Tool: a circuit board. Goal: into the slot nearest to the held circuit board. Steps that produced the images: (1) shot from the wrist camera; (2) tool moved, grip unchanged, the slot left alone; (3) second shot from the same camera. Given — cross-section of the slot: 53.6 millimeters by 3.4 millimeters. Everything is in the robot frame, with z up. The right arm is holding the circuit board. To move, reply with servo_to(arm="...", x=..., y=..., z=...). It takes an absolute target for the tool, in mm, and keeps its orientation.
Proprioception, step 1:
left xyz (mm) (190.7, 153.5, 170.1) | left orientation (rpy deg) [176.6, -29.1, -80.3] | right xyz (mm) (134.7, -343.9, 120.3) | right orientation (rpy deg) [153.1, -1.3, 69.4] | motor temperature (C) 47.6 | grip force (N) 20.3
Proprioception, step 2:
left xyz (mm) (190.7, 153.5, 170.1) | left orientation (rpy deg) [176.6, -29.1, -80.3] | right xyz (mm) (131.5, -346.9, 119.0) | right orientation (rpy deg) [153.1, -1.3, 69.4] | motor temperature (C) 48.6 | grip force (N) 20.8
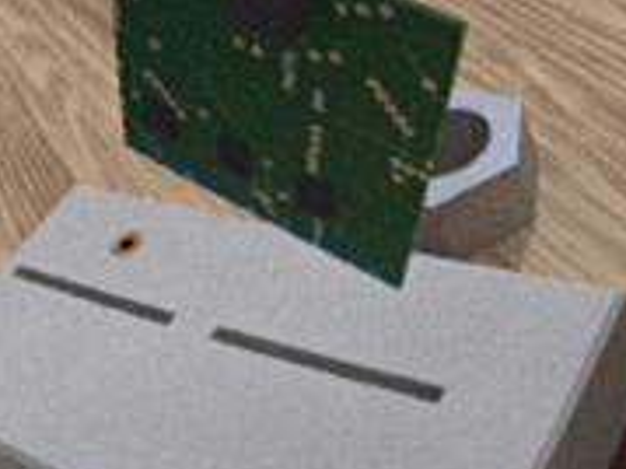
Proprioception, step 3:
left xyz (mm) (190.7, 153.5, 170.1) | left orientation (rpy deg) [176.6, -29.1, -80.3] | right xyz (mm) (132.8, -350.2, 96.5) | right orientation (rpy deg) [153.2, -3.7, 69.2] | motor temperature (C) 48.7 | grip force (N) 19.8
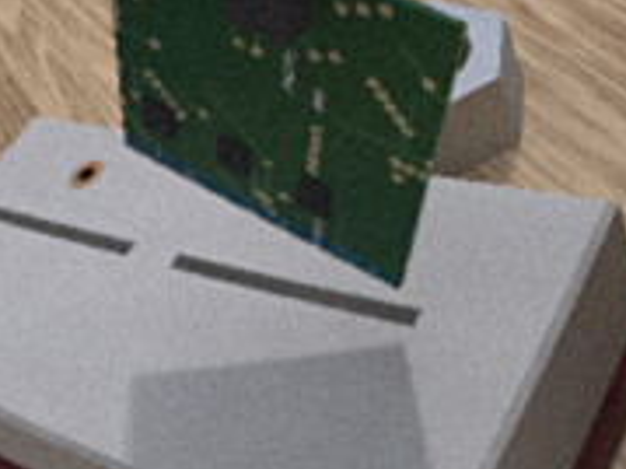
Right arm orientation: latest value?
[153.2, -3.7, 69.2]
